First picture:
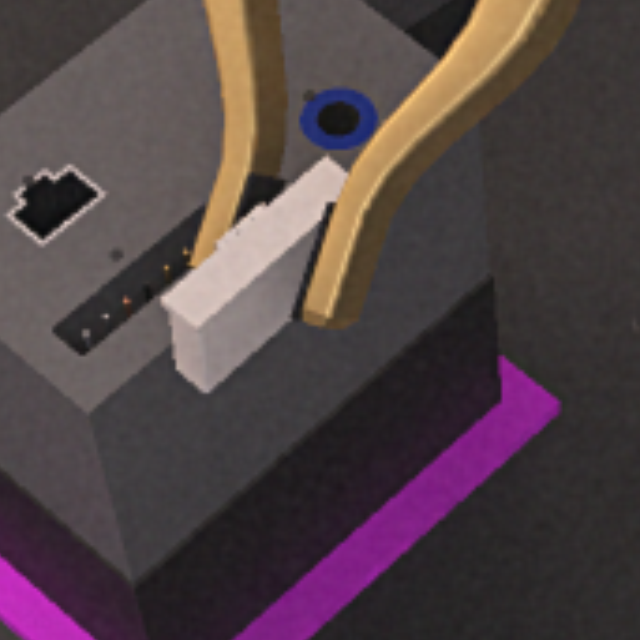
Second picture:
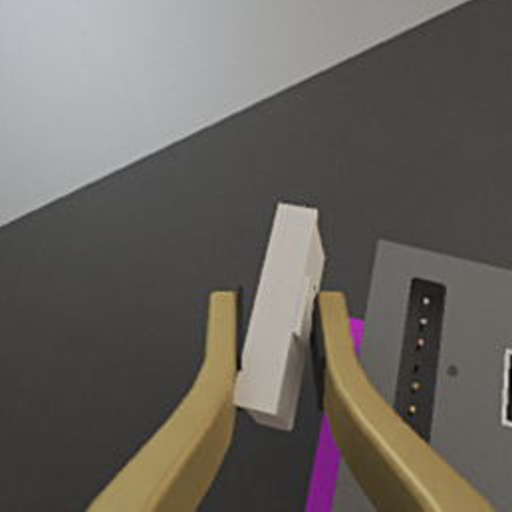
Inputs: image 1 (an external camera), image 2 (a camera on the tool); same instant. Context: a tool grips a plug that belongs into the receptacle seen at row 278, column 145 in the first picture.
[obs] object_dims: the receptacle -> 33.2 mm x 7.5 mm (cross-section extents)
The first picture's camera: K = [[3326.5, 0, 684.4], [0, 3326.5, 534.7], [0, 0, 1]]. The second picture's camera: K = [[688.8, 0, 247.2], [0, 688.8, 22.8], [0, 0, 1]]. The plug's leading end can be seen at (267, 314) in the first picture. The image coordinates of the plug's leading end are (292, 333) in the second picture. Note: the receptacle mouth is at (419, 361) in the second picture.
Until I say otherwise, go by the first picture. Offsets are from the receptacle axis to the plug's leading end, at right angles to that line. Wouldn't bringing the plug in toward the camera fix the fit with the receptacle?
No
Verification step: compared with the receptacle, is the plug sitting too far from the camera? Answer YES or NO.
NO
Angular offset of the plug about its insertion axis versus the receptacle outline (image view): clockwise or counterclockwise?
counterclockwise
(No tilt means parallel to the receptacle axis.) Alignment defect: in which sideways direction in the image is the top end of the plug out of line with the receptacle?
Right
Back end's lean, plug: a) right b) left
a
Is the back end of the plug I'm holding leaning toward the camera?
Yes.
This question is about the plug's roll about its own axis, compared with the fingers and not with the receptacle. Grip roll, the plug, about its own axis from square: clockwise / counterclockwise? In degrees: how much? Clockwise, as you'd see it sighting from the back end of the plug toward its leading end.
15° clockwise
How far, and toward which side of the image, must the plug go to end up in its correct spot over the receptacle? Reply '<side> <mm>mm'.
left 17.0mm
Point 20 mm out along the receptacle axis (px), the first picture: (128, 202)
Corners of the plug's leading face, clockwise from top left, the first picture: (174, 368), (325, 235), (357, 261), (206, 395)
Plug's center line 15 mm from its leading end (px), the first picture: (263, 261)
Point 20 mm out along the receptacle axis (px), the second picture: (430, 335)
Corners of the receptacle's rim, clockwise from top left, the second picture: (411, 275), (447, 284), (427, 461), (387, 449)
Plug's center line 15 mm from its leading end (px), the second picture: (281, 309)
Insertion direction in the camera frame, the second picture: [0.09, 0.62, 0.78]
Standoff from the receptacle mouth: 0.0109 m
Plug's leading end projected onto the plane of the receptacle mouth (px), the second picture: (294, 347)
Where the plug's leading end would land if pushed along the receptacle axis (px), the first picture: (273, 353)
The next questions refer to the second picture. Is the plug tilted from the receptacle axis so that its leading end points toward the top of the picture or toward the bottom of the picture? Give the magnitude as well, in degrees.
1° down
